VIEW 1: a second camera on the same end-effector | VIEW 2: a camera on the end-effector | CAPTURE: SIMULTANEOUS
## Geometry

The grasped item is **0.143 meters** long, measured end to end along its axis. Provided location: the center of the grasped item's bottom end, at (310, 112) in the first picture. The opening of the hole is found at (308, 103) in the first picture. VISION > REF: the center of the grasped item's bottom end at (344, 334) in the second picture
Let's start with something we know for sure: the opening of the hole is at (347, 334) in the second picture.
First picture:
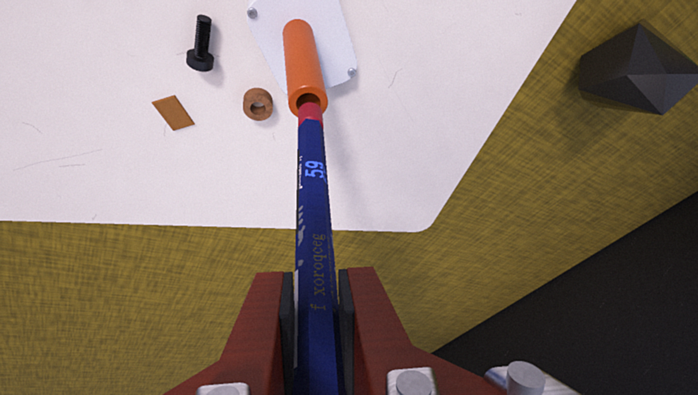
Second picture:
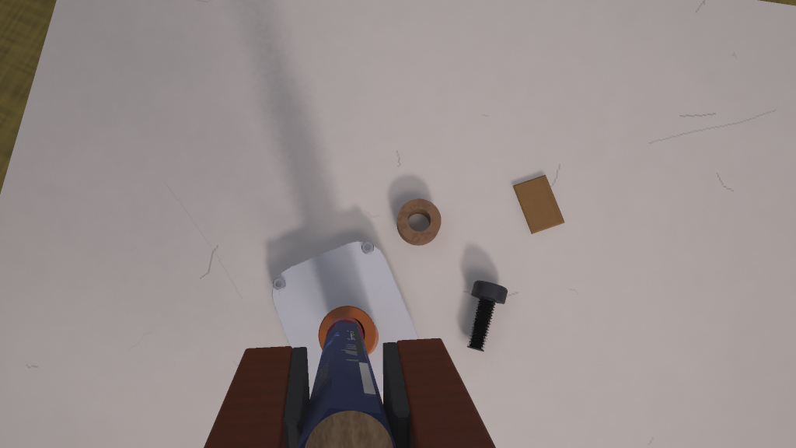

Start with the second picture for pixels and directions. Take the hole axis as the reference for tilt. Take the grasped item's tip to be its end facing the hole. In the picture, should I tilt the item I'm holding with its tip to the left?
No
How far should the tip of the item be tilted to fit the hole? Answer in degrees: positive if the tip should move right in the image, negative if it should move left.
+4°
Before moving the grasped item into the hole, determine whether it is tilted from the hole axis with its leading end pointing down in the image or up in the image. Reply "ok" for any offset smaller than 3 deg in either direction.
Up
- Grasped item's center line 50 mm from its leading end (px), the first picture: (312, 184)
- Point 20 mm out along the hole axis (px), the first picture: (312, 131)
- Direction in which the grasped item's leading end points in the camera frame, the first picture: [-0.10, -0.65, 0.75]
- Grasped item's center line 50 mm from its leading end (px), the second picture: (345, 357)
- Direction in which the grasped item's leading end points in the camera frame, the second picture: [-0.10, 0.08, 0.99]
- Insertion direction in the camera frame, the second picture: [-0.02, 0.20, 0.98]
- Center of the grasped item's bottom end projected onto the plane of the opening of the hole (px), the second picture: (346, 334)
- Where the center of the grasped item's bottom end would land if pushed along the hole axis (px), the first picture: (308, 103)
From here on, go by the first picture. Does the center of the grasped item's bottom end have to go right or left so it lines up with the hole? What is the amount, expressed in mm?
0 mm
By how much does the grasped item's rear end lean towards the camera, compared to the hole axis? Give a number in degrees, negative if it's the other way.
7
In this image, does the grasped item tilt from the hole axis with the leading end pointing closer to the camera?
No
